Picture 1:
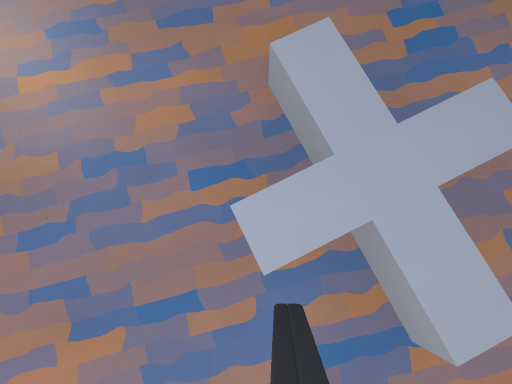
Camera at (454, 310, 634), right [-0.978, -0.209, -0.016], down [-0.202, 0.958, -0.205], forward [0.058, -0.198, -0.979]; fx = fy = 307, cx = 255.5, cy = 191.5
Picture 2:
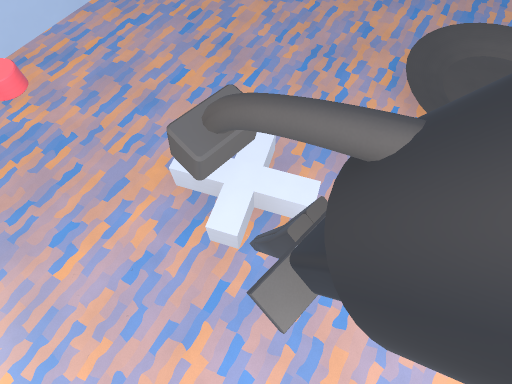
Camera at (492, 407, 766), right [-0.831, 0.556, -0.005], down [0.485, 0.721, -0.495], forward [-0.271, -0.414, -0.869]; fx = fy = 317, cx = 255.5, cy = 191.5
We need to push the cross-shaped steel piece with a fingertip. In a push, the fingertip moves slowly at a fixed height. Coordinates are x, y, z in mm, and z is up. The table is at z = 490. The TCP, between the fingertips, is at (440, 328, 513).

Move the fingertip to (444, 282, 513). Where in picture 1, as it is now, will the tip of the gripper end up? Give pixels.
(298, 192)

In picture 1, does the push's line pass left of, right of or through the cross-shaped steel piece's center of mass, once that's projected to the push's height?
Left of it

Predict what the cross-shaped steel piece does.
It slides, and turns clockwise by about 20° (seen from above).

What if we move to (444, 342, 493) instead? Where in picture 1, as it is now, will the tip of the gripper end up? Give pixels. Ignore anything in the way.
(268, 334)

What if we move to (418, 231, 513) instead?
(381, 90)
